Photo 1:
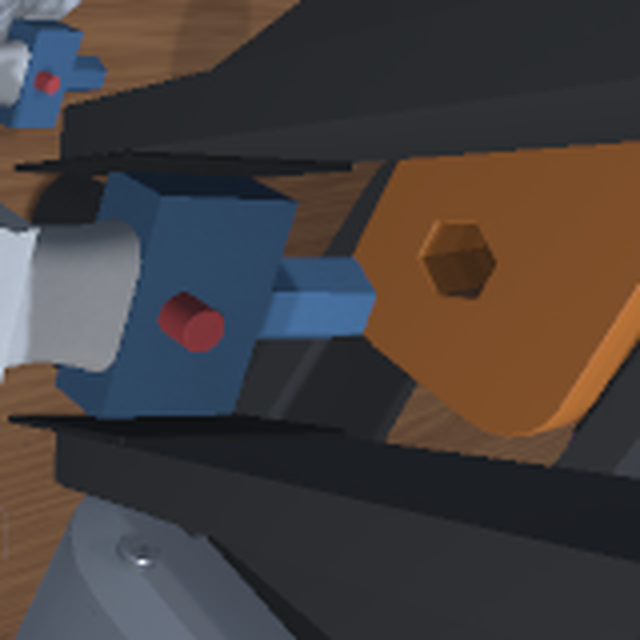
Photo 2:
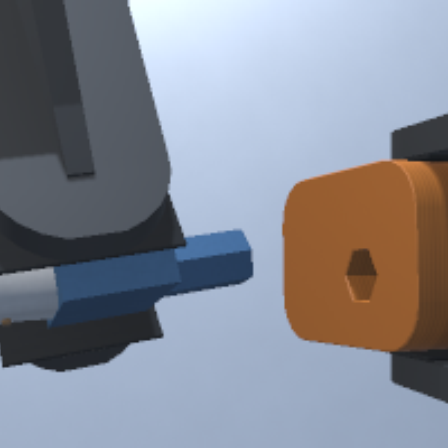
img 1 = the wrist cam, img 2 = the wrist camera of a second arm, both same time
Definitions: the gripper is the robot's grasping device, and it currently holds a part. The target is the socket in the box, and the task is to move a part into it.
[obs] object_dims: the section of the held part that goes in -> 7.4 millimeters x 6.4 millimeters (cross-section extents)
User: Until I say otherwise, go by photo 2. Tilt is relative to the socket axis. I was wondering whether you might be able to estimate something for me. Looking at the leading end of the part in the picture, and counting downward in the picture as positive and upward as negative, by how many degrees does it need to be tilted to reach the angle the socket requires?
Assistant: +8°
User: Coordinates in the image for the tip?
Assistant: (243, 256)
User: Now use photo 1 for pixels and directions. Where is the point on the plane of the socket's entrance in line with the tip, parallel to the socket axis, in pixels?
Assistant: (479, 275)
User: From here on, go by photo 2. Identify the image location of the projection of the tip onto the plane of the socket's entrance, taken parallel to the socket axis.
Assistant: (359, 255)
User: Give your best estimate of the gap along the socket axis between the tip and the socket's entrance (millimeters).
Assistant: 17.4
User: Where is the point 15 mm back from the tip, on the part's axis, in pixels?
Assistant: (129, 274)
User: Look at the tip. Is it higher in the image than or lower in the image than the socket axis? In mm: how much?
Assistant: 2.7 mm higher
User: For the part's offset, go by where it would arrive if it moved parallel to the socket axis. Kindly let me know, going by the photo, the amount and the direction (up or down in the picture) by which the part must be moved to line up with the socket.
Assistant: Down, 2.7 mm
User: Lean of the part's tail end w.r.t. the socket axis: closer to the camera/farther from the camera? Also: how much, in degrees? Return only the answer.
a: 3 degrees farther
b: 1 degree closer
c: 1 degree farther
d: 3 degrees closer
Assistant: a
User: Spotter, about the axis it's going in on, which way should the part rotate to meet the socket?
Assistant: Clockwise
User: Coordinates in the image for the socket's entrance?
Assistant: (360, 275)
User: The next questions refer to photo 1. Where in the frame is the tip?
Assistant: (345, 298)
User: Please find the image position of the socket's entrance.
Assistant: (456, 260)
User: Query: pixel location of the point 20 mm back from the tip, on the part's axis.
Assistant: (153, 296)
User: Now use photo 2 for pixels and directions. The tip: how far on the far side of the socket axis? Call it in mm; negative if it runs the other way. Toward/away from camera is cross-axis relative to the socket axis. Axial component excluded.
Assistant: 0.1
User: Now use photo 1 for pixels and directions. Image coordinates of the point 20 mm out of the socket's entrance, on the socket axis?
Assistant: (301, 285)
